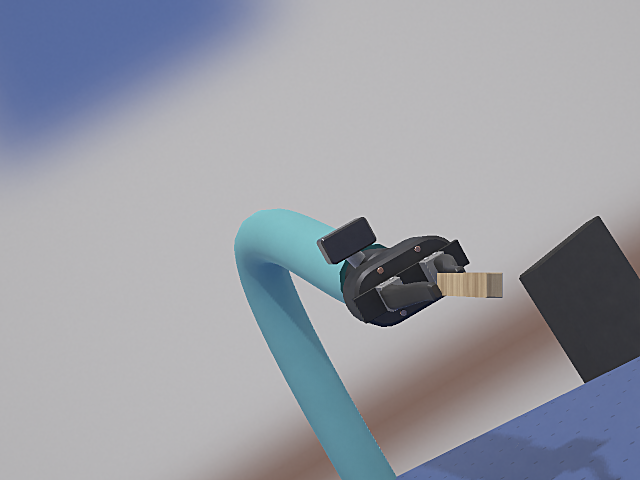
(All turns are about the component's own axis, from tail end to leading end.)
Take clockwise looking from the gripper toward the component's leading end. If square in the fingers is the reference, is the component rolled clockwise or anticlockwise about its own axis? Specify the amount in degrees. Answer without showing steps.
30° anticlockwise
